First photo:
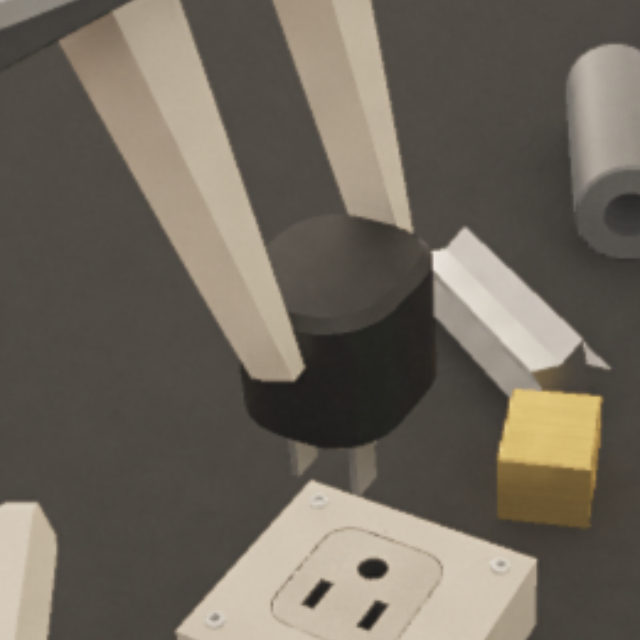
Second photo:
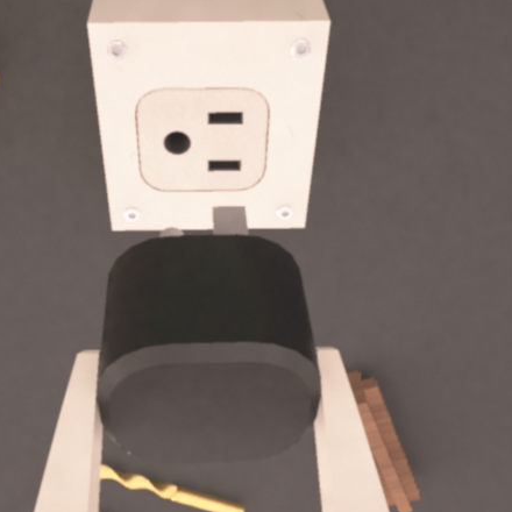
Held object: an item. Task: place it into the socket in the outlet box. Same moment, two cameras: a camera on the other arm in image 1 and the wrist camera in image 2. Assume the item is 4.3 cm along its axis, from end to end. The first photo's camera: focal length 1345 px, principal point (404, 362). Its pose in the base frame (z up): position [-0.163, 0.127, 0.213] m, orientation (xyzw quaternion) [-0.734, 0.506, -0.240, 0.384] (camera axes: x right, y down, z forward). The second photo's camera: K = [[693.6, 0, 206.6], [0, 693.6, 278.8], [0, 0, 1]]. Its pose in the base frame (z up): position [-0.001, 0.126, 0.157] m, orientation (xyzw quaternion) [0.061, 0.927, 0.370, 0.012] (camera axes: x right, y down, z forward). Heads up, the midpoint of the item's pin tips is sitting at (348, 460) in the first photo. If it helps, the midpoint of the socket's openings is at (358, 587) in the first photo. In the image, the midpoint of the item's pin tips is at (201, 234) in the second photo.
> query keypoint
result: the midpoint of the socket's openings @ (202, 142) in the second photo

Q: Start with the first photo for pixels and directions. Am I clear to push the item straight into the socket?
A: No. Move the item 0.8 mm toward the camera. Then slide it straight in.

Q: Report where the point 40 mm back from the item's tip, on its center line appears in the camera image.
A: (332, 279)

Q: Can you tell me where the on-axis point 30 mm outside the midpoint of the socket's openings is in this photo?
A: (348, 473)

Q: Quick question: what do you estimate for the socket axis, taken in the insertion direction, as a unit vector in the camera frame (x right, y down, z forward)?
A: [0.04, 0.81, 0.59]

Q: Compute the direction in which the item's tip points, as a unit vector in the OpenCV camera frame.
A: [0.04, 0.80, 0.60]

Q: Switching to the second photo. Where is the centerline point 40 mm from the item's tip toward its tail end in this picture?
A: (209, 399)

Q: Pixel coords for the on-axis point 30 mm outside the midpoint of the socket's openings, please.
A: (205, 224)

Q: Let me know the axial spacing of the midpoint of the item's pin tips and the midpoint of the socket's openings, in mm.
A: 32.5 mm

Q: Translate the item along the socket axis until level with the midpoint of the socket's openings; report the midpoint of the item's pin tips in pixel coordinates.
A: (199, 144)

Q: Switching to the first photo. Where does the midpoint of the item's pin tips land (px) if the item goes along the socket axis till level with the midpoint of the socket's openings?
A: (358, 584)

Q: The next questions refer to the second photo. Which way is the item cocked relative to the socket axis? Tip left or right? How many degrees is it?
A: left, 1°

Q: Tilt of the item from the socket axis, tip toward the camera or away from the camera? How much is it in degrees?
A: 0°
